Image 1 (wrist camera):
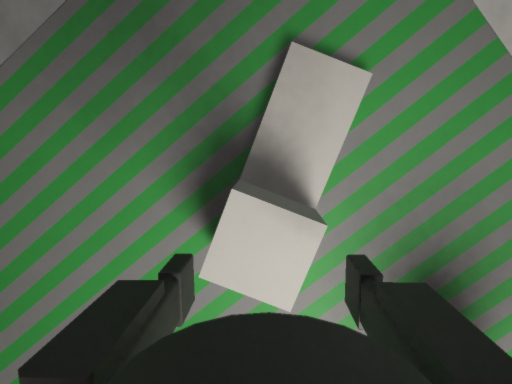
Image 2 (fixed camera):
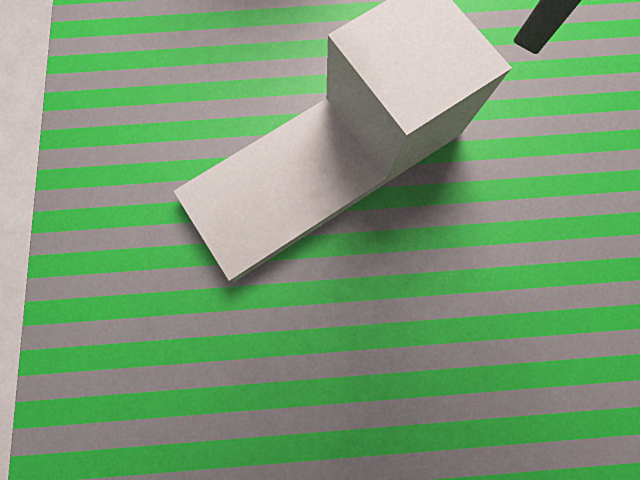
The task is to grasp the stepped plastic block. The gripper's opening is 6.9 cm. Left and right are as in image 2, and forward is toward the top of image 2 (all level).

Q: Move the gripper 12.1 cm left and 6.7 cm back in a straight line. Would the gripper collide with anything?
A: No.
